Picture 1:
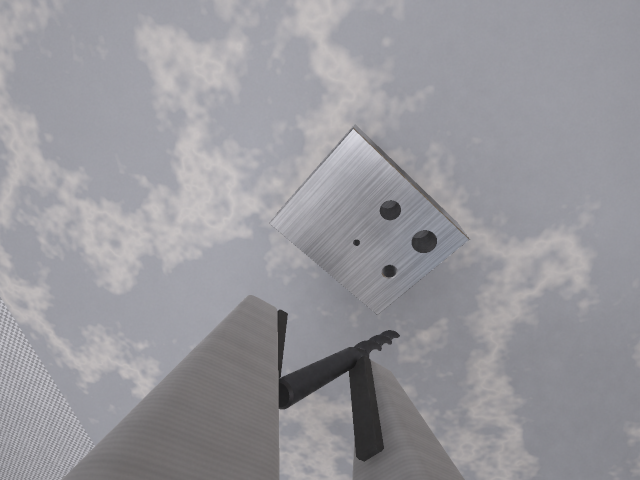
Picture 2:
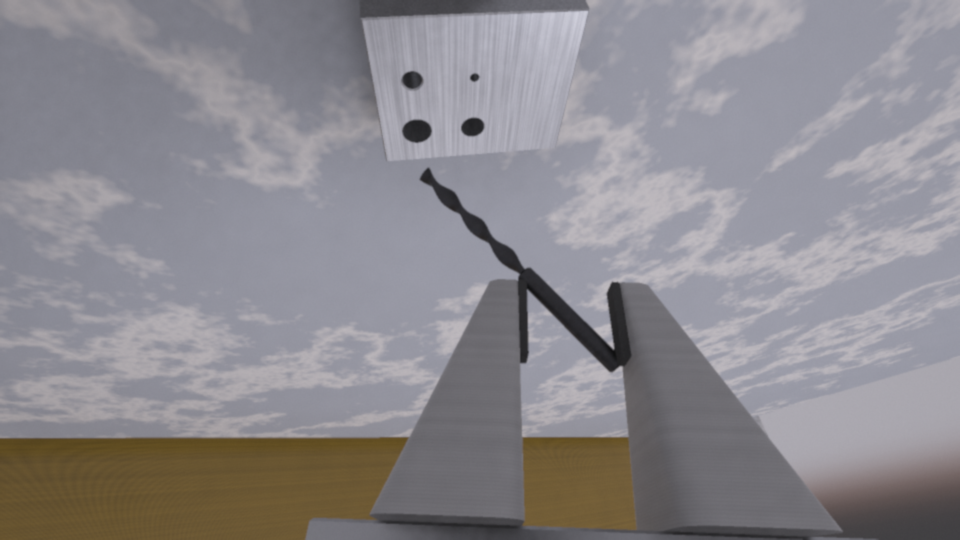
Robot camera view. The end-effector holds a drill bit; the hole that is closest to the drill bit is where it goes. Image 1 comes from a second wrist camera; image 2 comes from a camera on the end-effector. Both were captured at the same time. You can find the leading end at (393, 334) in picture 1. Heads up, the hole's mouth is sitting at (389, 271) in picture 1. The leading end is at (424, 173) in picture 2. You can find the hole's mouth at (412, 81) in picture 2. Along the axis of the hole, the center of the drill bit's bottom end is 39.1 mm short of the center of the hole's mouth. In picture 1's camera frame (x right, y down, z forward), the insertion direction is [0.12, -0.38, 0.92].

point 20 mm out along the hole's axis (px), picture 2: (418, 127)

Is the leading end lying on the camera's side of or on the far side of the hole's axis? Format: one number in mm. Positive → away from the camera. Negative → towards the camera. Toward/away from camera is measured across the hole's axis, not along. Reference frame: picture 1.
1.2

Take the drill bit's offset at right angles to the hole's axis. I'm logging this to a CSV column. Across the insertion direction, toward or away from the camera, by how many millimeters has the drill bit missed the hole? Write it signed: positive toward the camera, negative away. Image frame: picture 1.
-1.2
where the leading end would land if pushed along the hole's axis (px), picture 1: (386, 274)

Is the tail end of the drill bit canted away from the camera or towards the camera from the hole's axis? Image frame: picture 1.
towards
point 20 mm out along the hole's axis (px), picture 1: (393, 297)
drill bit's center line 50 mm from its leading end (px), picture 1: (322, 372)
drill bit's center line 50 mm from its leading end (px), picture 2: (570, 319)
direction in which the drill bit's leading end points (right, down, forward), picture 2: [-0.67, -0.70, 0.25]
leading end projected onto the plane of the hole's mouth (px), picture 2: (411, 75)

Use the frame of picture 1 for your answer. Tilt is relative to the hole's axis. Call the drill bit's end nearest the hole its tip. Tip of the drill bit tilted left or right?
Right

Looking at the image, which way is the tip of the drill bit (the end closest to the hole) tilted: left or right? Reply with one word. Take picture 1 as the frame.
right

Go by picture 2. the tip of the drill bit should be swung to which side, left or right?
right

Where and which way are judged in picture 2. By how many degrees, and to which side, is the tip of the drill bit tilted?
33° to the left
